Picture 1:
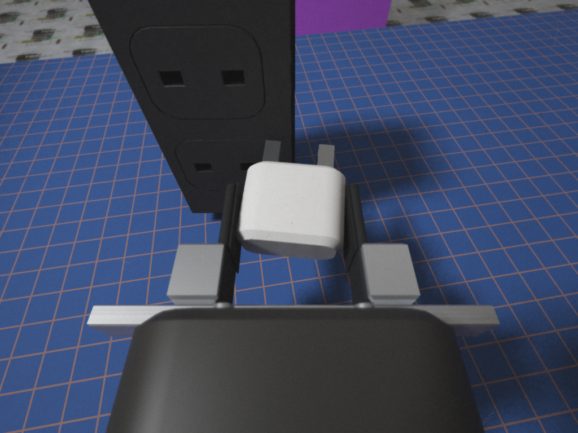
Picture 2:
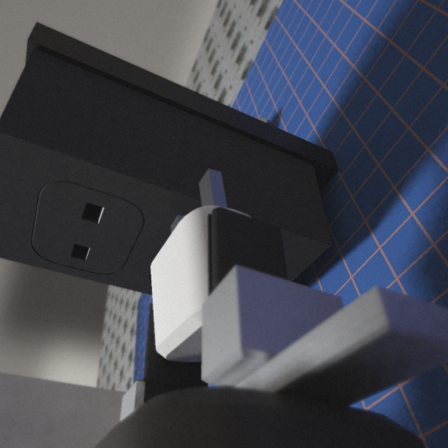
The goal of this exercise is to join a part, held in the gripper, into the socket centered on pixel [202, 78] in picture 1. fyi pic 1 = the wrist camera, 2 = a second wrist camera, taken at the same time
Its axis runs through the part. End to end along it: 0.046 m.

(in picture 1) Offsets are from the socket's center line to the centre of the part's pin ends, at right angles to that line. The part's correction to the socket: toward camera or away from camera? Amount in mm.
Toward camera, 19.5 mm.

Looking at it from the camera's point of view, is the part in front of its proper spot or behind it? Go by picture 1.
behind

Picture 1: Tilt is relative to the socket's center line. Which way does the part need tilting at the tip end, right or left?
Left

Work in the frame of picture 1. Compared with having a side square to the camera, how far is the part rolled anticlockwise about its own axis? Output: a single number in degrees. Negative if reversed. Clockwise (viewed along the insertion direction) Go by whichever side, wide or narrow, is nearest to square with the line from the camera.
+3

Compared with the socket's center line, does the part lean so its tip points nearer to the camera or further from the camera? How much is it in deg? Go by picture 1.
Nearer, 11°

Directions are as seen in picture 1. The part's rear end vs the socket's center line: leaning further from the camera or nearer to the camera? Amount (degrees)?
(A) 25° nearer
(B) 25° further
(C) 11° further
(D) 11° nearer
C

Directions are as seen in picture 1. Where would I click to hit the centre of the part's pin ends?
(299, 144)

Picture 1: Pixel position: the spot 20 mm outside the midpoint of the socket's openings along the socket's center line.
(192, 114)

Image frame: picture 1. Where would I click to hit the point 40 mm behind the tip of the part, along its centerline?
(290, 234)

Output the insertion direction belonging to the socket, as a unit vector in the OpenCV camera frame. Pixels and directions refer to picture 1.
[0.00, -0.83, 0.56]

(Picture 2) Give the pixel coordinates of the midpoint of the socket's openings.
(86, 234)

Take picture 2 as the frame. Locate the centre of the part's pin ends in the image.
(193, 199)

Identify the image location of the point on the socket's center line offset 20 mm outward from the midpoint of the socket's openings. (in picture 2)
(76, 279)

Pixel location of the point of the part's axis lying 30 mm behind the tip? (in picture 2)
(204, 287)

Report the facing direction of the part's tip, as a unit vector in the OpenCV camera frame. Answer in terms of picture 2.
[-0.11, -0.90, 0.41]

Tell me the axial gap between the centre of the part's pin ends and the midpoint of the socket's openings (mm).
5.2 mm

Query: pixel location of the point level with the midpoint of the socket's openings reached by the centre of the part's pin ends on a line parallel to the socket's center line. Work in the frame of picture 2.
(193, 188)

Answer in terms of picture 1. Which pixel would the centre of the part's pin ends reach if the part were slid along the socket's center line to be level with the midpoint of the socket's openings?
(299, 136)
